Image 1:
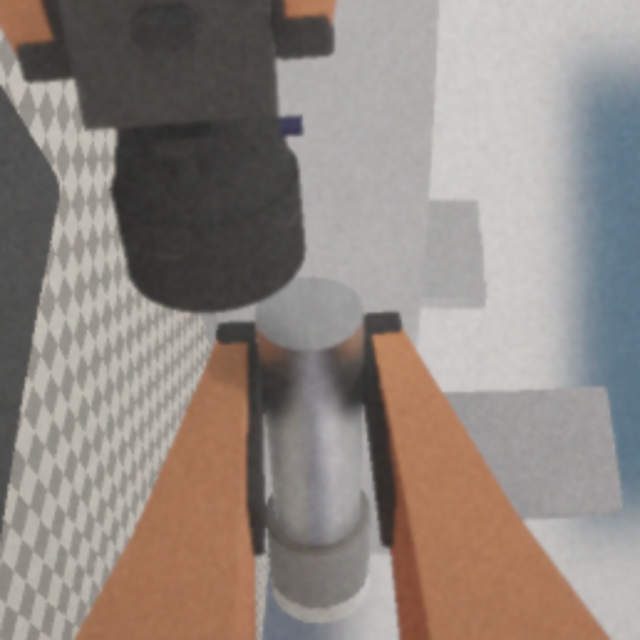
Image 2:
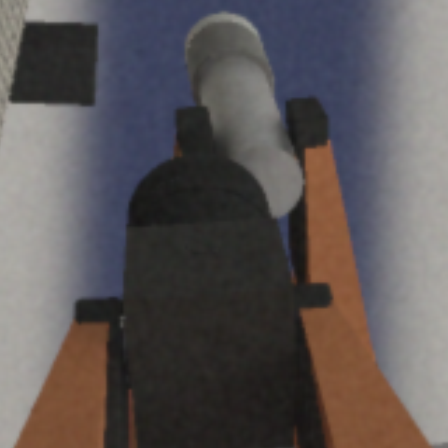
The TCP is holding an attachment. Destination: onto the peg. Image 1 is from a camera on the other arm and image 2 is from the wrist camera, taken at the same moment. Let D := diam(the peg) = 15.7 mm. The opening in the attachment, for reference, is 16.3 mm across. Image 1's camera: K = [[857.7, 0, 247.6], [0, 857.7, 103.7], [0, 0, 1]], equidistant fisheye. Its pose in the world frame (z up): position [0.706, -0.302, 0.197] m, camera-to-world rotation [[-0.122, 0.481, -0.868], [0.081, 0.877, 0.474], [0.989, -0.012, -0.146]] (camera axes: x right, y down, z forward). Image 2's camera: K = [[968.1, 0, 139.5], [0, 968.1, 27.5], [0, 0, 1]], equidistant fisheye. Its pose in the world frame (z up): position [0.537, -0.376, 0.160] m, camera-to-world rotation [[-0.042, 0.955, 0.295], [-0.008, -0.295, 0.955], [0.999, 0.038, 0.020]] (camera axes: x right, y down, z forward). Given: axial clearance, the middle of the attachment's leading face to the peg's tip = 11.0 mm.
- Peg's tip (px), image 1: (309, 312)
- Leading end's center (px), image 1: (216, 256)
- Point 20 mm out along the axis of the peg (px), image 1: (303, 198)
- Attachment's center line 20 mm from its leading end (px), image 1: (197, 128)
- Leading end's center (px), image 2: (198, 217)
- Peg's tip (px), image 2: (261, 185)
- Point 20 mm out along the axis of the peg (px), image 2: (276, 238)
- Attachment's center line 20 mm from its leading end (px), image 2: (203, 275)
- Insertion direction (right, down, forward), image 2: [-0.01, -0.30, 0.96]
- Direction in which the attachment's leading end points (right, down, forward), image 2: [0.01, -0.27, 0.96]
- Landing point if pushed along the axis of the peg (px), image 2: (194, 189)
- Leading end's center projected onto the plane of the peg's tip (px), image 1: (223, 315)
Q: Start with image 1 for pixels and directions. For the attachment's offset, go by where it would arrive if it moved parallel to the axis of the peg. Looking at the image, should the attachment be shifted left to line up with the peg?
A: No
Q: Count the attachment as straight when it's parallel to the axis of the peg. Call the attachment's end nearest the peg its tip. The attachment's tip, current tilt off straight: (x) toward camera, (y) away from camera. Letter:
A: x
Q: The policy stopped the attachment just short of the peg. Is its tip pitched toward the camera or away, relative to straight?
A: Its tip is pitched toward the camera.
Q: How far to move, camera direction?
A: 0.9 mm toward the camera.
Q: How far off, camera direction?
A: 0.9 mm too far from the camera.
